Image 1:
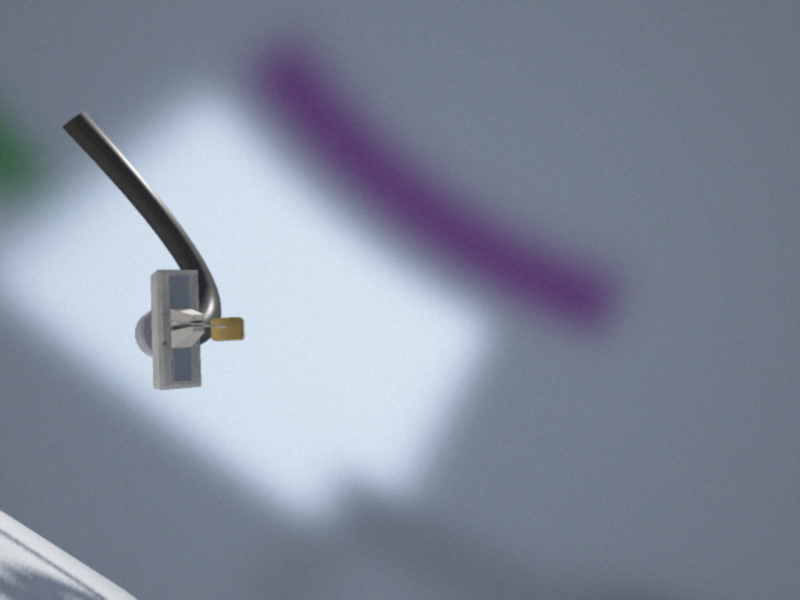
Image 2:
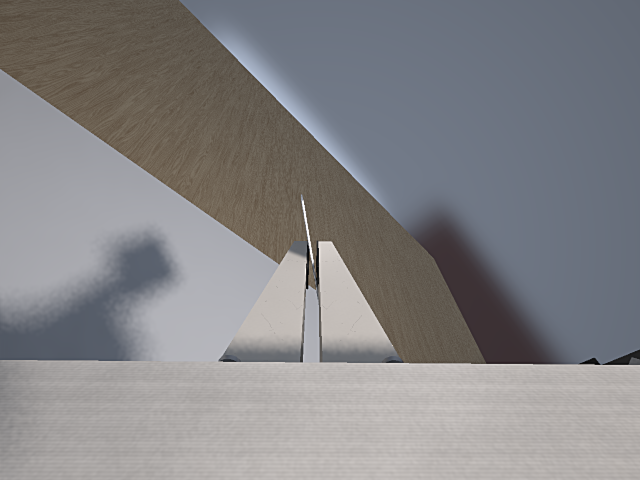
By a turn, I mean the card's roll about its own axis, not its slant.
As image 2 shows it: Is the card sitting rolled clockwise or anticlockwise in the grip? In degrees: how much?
Anticlockwise, 10°
